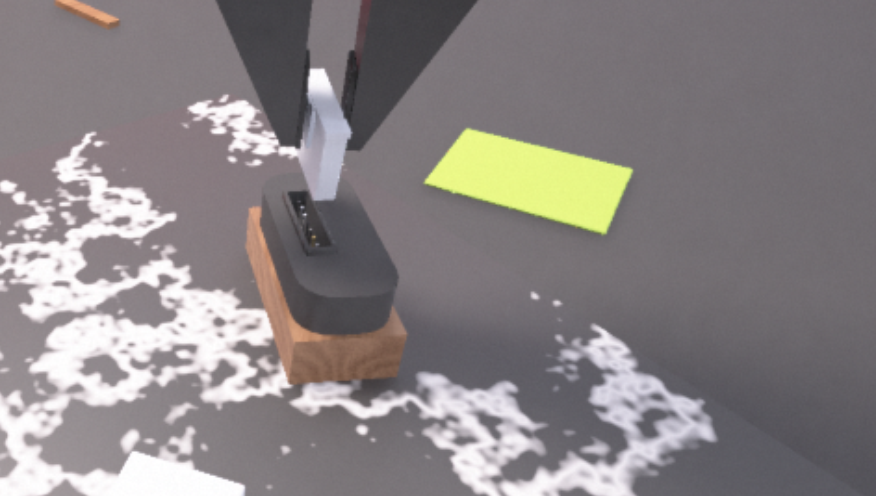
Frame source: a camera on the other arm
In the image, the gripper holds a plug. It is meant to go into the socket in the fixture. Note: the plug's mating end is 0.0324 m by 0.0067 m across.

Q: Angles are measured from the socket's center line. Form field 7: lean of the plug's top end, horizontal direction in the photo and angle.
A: Right, 2°

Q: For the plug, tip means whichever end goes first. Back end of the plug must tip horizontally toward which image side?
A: Left

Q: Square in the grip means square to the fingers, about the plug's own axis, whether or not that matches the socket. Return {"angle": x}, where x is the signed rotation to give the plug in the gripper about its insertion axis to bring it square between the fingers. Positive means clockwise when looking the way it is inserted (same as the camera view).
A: {"angle": 13}

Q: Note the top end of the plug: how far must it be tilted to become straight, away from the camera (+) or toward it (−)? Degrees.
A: 7°

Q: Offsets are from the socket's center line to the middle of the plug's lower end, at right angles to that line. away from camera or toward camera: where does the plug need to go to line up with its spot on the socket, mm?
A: toward camera, 7.1 mm

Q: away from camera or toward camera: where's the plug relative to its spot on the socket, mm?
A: away from camera, 7.1 mm

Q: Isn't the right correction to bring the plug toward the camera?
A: Yes
